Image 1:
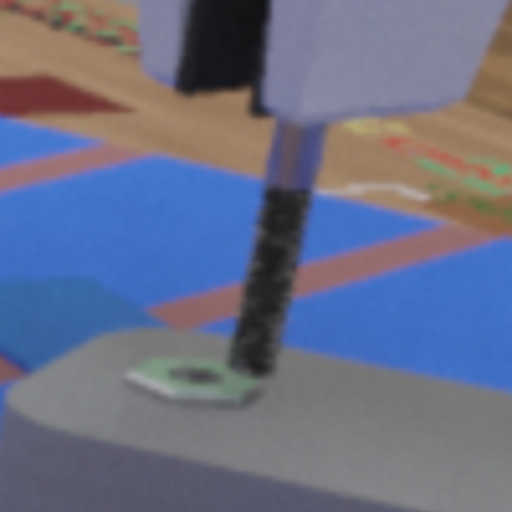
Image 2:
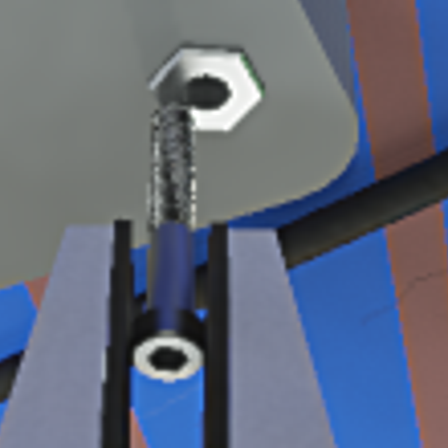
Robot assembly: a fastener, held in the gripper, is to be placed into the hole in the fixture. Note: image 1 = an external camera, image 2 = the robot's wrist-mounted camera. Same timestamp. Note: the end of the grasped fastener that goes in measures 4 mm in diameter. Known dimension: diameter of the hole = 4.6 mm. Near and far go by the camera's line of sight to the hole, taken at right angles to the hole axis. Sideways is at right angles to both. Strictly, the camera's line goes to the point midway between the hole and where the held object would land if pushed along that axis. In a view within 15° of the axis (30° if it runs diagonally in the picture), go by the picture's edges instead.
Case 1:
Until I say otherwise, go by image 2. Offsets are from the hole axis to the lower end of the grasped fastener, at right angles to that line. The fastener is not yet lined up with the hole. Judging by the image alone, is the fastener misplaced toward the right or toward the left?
Toward the left
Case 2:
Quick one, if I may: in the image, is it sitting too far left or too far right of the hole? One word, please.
left
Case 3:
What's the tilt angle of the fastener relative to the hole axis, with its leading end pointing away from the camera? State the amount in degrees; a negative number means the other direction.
0.0
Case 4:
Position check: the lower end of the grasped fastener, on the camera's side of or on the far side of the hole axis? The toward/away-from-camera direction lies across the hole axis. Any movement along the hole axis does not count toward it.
far side
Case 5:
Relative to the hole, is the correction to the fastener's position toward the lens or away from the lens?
Toward the lens
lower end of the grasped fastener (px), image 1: [250, 371]
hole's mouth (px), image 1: [196, 375]
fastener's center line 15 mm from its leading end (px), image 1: [290, 181]
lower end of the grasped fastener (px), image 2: [173, 119]
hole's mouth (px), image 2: [206, 93]
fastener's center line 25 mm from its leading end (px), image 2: [168, 331]
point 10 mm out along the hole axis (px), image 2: [206, 170]
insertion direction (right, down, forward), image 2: [0.01, -0.72, 0.69]
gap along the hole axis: 1.0 mm
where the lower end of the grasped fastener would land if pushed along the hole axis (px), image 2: [173, 112]
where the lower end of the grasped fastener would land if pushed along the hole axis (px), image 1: [247, 383]
